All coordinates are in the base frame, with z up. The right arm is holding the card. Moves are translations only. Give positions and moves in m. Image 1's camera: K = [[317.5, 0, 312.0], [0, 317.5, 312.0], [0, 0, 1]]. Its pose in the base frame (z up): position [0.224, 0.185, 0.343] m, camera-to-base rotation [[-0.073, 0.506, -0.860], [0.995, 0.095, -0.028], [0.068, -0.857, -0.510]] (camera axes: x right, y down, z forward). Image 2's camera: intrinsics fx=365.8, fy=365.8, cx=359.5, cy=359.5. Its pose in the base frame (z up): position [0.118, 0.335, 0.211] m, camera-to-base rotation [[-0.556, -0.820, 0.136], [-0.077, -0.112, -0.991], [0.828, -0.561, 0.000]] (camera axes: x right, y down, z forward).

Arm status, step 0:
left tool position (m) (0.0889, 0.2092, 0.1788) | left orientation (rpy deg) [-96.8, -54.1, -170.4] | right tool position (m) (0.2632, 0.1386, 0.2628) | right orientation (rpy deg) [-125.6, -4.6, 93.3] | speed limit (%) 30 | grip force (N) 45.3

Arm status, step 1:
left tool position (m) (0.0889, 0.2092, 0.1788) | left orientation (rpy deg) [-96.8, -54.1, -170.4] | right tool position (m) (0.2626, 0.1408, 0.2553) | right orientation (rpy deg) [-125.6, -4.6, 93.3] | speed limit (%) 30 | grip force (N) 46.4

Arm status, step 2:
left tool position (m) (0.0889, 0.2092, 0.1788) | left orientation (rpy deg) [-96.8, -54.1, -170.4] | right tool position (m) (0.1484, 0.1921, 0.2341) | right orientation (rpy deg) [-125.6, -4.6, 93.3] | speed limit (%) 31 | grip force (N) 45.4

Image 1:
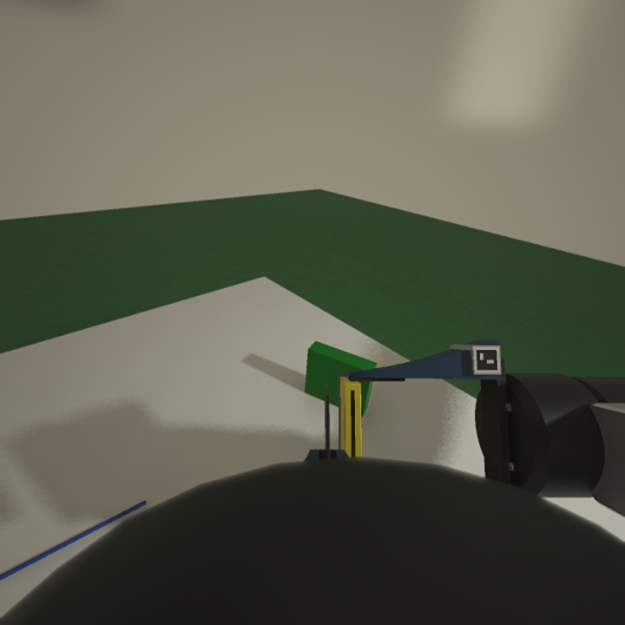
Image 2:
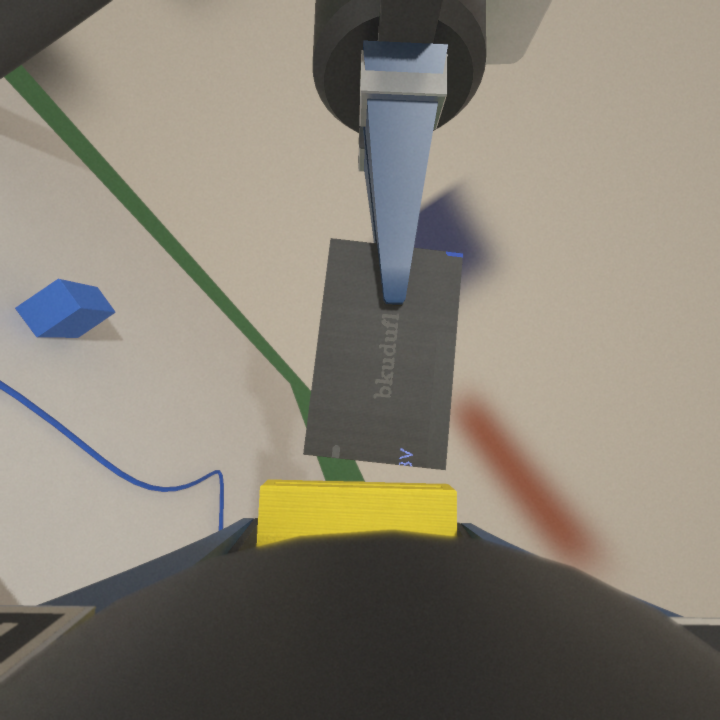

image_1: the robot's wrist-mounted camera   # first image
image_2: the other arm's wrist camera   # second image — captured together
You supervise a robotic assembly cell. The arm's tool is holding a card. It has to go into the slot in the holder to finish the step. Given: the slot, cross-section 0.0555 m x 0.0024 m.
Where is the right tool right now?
(0.1484, 0.1921, 0.2341)
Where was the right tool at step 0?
(0.2632, 0.1386, 0.2628)
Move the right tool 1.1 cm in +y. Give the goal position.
(0.1484, 0.2031, 0.2341)
